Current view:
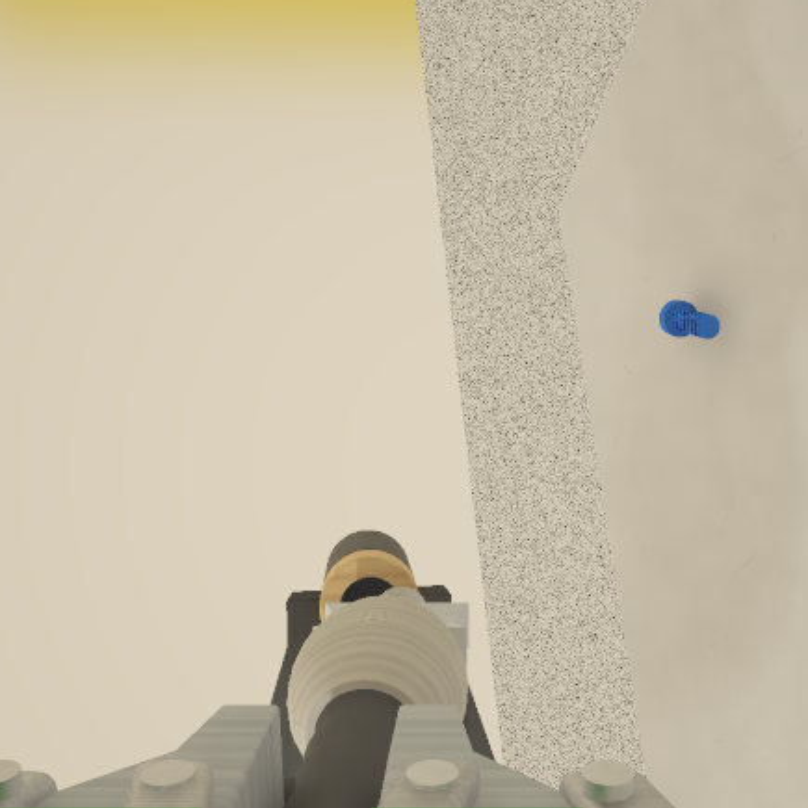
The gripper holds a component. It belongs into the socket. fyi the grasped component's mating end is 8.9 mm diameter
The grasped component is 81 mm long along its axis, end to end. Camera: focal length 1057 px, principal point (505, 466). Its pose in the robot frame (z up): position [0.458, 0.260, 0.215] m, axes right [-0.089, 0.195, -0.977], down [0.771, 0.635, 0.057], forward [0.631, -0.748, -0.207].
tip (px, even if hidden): (402, 607)
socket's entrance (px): (370, 607)
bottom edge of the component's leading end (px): (402, 627)
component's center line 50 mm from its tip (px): (364, 744)
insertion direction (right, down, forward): [-0.14, -0.06, 0.99]
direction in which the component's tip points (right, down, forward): [0.00, -0.21, 0.98]

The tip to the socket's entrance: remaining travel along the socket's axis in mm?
Hard to tell when looking along the axis: probably 0 to 13 mm. A look from the side would help.
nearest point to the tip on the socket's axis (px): (370, 610)
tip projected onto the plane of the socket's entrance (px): (401, 604)
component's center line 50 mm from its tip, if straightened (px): (419, 683)

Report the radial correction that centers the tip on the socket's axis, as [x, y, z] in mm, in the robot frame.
[0.2, -0.3, 5.4]

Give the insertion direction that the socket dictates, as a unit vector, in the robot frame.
[0.59, -0.80, -0.07]

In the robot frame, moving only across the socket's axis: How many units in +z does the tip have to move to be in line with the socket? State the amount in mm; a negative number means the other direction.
5

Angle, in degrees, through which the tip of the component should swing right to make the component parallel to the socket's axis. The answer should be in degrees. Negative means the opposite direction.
-8

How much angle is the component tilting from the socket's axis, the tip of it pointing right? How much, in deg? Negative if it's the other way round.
8

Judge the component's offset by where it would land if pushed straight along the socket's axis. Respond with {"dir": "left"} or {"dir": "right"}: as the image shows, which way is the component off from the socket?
{"dir": "right"}

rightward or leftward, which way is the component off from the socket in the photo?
rightward

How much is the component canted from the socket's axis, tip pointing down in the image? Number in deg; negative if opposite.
-9

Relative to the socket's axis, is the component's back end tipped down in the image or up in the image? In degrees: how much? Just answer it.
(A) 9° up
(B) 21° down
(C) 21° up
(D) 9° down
D
